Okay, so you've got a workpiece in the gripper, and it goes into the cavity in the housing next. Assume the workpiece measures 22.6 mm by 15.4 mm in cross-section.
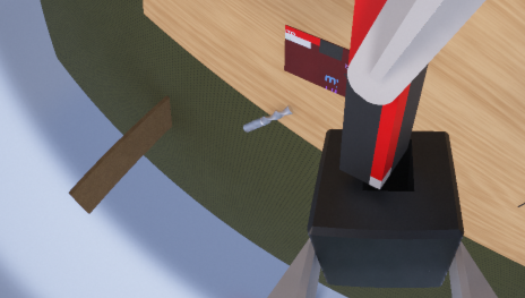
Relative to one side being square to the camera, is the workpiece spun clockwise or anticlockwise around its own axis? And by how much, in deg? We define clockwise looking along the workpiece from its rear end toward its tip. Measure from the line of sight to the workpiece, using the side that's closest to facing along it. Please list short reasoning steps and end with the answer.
Across its tip, its midline runs from (357, 152) to (392, 168)
Square to the camera, that would run from (355, 156) to (394, 163)
So it's rolled about 20° clockwise
Answer: clockwise, 20 degrees

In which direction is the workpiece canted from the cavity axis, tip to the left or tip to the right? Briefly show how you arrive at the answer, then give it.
Tip at (374, 160)
20 mm back along its center line: (382, 117)
If it were straight, that would be at (374, 118)
The difference has a component of 8.2 px to the right
At about 3.17 px/mm, that's 8.2 / 3.17 = 2.6 mm
Its rear end leans asin(2.6 / 20) = 7° that way, so its tip points to the left
Answer: left

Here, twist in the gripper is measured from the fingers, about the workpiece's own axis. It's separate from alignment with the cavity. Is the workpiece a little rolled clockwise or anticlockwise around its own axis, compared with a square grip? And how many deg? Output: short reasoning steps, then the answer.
Across its tip, its midline runs from (357, 152) to (392, 168)
Square in the fingers, that would run from (357, 152) to (392, 167)
So it's rolled about 2° clockwise
Answer: clockwise, 2 degrees

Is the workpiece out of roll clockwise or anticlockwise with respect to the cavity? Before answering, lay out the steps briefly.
Across its tip, its midline runs from (357, 152) to (392, 168)
Matched to the cavity, that would run from (355, 157) to (394, 162)
So it's rolled about 25° clockwise
Answer: clockwise

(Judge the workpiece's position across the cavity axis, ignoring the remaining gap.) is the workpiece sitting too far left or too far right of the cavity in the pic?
too far left

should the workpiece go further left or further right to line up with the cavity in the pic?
further right

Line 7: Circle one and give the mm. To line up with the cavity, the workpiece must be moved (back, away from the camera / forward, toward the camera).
Back, away from the camera, 1.4 mm

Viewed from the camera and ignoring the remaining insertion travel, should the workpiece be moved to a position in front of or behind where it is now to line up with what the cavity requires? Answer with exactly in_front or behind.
behind

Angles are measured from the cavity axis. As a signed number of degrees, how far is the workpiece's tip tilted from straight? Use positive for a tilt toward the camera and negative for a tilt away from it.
+2°

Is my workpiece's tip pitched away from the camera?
No.

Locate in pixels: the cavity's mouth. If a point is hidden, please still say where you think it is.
(388, 163)

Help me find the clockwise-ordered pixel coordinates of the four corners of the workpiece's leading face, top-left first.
(371, 135), (404, 150), (378, 188), (342, 170)

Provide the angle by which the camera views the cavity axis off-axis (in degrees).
40 degrees

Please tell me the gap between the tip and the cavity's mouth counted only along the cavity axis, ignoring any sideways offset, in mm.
3.4 mm

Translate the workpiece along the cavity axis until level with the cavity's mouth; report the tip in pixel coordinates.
(374, 166)

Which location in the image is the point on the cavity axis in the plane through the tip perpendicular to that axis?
(388, 157)
